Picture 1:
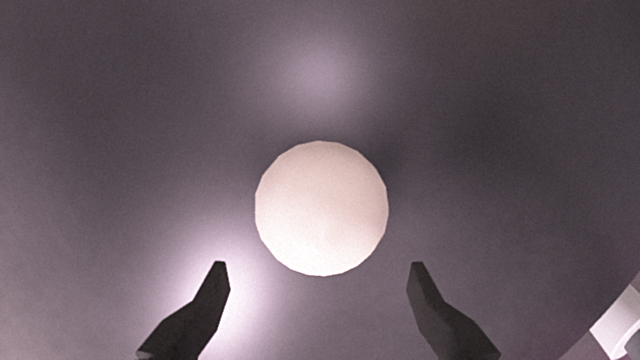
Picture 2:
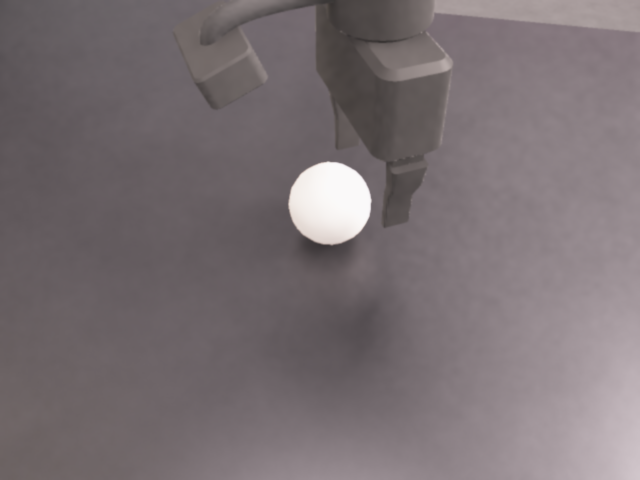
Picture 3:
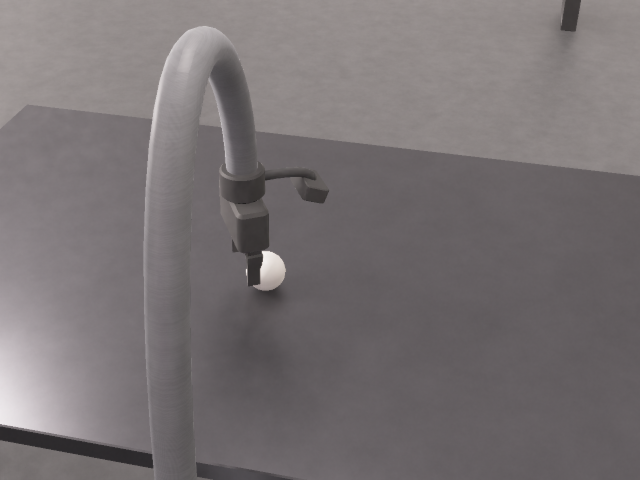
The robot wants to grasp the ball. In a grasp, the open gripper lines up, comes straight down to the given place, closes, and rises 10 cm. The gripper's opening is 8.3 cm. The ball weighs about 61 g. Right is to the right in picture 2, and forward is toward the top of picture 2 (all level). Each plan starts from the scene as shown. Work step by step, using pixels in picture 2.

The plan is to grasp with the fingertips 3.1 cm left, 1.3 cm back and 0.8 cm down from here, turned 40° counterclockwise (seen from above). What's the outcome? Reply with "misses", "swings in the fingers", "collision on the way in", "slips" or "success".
Open fingertips: (277, 183) and (378, 223)
Their height above the table: 3.3 cm
Way in: clear.
The fingers overlap it by 2.5 cm from their tips.
Width at the pads: 5.7 cm
Once gripped, the pads press on it about 10° from head-on.
Weight: about 61 g
Center of mass: (329, 203), 0.5 cm horizontally from the middle of where it's gripped
The pads can hold that.
Answer: success

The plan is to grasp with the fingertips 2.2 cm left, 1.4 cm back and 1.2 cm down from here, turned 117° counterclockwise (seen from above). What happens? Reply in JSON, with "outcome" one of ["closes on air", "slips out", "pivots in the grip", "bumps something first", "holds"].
Open fingertips: (298, 238) and (376, 180)
Their height above the table: 2.9 cm
Way in: clear.
The fingers overlap it by 2.9 cm from their tips.
Width at the pads: 5.7 cm
Once gripped, the pads press on it head-on.
Weight: about 61 g
Center of mass: (329, 203), 0.8 cm horizontally from the middle of where it's gripped
The pads can hold that.
Answer: {"outcome": "holds"}
